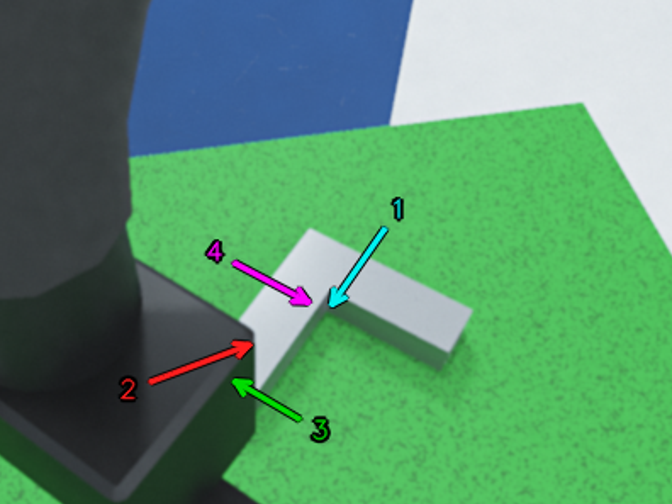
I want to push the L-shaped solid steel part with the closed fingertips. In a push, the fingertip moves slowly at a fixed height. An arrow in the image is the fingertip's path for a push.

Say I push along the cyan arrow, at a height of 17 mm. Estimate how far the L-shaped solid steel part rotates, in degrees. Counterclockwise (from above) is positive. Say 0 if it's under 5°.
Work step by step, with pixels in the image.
The push goes from [384, 229] to [331, 304].
In the image, it goes mostly down.
The center of mass is at [328, 315]. Projected to the push's height, it's at [329, 308].
The push's line passes through the center of mass.
Pushing down, through the center of mass, slides it with almost no turn.
Answer: 0
